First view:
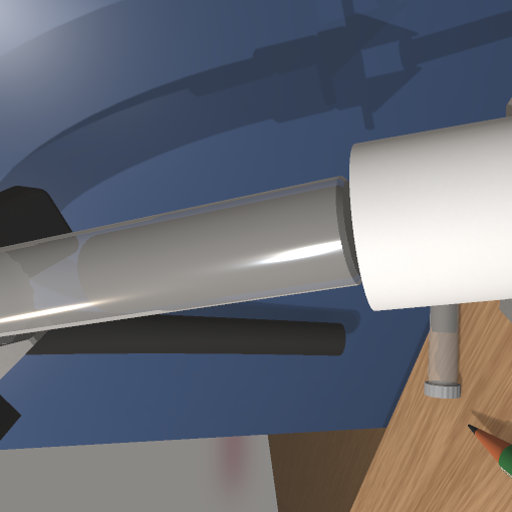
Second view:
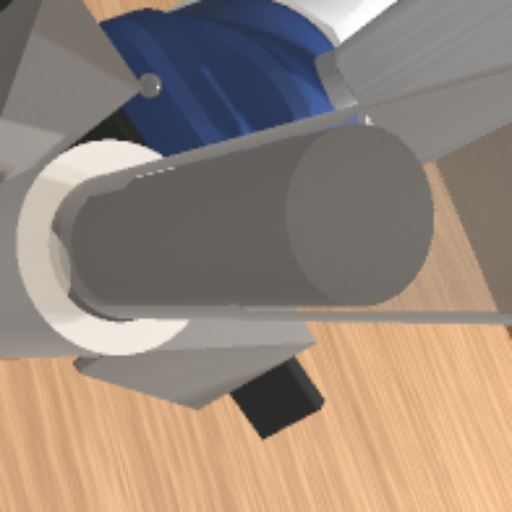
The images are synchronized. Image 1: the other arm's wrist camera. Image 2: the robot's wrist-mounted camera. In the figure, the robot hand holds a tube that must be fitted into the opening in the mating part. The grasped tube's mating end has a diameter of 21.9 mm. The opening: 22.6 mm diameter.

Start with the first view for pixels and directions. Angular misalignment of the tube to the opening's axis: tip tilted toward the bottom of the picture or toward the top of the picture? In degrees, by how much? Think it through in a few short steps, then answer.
Tip at (356, 230)
50 mm back along its center line: (144, 267)
If it were straight, that would be at (139, 258)
The difference has a component of 9.7 px toward the bottom of the picture
At about 4.45 px/mm, that's 9.7 / 4.45 = 2.2 mm
Its tail end leans asin(2.2 / 50) = 3° that way, so its tip points toward the top of the picture
Final answer: Up, 3°
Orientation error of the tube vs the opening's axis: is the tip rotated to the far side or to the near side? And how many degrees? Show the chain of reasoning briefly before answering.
Tip at (356, 230)
50 mm back along its center line: (144, 267)
If it were straight, that would be at (139, 258)
The difference has a component of 3.3 px to the far side
At about 2.9 px/mm, that's 3.3 / 2.9 = 1.1 mm
Its tail end leans asin(1.1 / 50) = 1° that way, so its tip points to the near side
Final answer: Near side, 1°
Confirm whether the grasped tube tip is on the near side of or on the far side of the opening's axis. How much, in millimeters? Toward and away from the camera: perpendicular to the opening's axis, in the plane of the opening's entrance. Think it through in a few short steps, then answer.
The first view: tip at (356, 230), opening at (367, 229)
The second view: tip at (124, 245), opening at (118, 247)
Let g be the gap along the axis, d the offset away from the first view's camera, and s the offset downward in the first view
s ≈ -0.1 mm
In the first view it looks 2.2 mm out along the axis: 0.99 g - 0.14 d = 2.2
In the second view it looks 0.9 mm out along the axis: 0.42 g - 0.89 d + 0.19 s = 0.9
Solving: g = 2.2 mm, d = 0.0 mm
Final answer: 0.0 mm
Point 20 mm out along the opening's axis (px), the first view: (273, 241)
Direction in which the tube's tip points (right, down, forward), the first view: [0.96, -0.14, -0.24]
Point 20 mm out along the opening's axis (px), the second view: (178, 233)
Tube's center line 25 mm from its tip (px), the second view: (203, 235)
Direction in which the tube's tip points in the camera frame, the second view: [-0.44, -0.07, 0.90]
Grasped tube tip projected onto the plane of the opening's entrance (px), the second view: (118, 247)
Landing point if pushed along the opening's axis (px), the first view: (367, 228)
